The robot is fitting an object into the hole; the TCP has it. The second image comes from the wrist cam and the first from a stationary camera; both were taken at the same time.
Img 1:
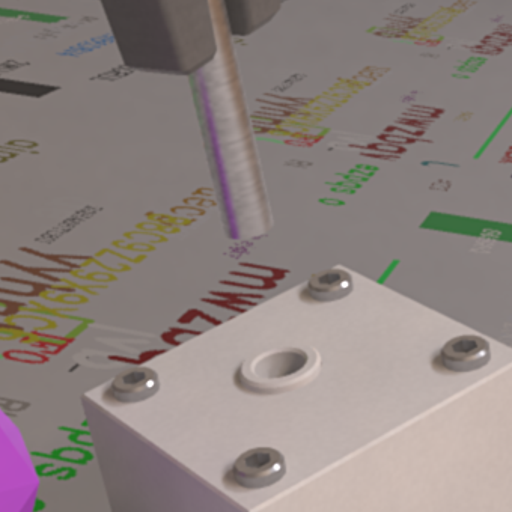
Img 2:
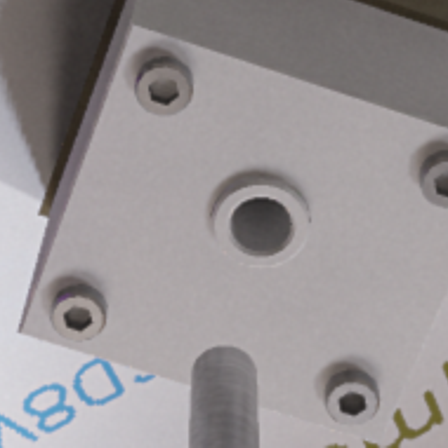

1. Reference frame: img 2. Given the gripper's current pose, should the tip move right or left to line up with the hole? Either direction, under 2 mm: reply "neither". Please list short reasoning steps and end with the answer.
Tip at x=224, y=374, hole at x=260, y=226
Gap along the axis ≈ 21.4 mm
Pushed straight in, it lands at x=230, y=248
Its miss has a component of 29.9 px left
Scale that way ≈ 9.47 px/mm
Offset = 29.9 / 9.47 = 3.2 mm
So: Right
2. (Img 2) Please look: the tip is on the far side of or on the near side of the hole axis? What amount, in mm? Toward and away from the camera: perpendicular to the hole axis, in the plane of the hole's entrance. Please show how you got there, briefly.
Img 2: tip at x=224, y=374, hole at x=260, y=226
Img 1: tip at x=248, y=227, hole at x=279, y=362
Let g be the gap along the axis, d the offset away from img 2's camera, and s the offset to the right in img 2
s ≈ -3.2 mm
In img 2 it looks 13.3 mm out along the axis: 0.51 g + 0.86 d + 0.02 s = 13.3
In img 1 it looks 16.4 mm out along the axis: 0.87 g - 0.34 d + 0.36 s = 16.4
Solving: g = 21.3 mm, d = 2.9 mm
So: 2.9 mm to the far side
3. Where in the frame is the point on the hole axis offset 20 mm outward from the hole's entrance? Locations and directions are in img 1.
x=248, y=222
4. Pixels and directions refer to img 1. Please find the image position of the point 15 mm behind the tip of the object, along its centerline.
x=222, y=112
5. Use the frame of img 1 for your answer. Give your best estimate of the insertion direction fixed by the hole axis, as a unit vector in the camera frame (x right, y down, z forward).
[0.19, 0.89, 0.42]
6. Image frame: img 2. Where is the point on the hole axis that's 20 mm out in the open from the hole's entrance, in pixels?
x=259, y=340
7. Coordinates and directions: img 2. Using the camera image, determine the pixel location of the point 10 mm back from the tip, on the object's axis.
x=223, y=444
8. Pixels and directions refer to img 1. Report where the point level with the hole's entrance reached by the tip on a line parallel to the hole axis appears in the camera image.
x=281, y=379
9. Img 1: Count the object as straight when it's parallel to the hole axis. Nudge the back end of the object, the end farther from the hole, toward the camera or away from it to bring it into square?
Toward the camera
